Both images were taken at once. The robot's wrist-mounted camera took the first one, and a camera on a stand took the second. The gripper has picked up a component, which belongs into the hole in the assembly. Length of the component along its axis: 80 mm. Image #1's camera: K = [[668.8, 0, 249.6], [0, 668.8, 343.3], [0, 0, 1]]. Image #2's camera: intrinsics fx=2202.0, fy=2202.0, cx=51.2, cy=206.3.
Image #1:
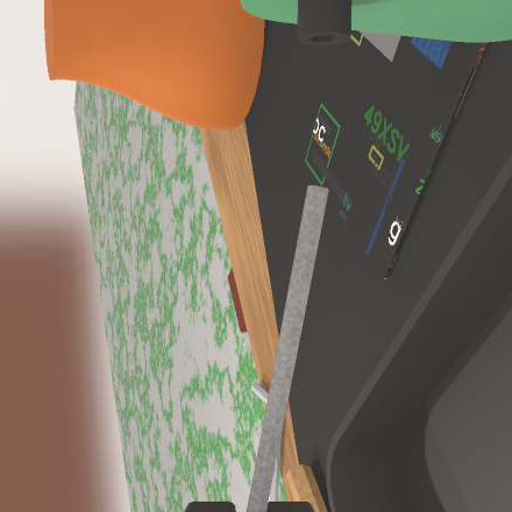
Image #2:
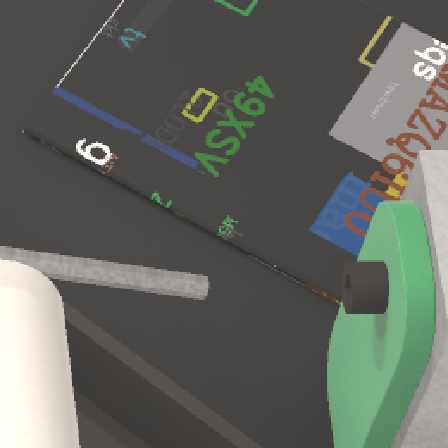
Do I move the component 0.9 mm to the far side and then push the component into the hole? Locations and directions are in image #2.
No. Tilt the component's back end 8° toward the bottom of the picture and 6° to the far side, pivoting on its tip. Roll it 21° clockwise, as seen from its back end. Then make that move, and push it straight in.
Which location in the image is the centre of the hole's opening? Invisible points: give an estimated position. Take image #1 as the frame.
(323, 39)
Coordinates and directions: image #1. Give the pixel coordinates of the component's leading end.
(318, 186)
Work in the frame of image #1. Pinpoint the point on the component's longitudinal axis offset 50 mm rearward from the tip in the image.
(258, 499)
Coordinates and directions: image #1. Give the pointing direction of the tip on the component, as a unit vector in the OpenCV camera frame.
[0.17, -0.97, -0.18]
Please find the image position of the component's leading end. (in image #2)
(206, 288)
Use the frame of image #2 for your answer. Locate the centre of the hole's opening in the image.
(347, 287)
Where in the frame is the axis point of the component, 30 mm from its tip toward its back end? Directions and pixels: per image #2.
(1, 258)
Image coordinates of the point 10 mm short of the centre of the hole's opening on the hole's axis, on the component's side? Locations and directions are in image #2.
(278, 287)
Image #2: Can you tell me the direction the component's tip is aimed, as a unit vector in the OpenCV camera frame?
[0.97, 0.14, 0.19]
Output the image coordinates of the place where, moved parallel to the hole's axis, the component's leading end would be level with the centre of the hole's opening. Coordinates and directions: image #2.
(348, 287)
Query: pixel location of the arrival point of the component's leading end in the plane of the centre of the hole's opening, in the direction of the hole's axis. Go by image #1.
(320, 37)
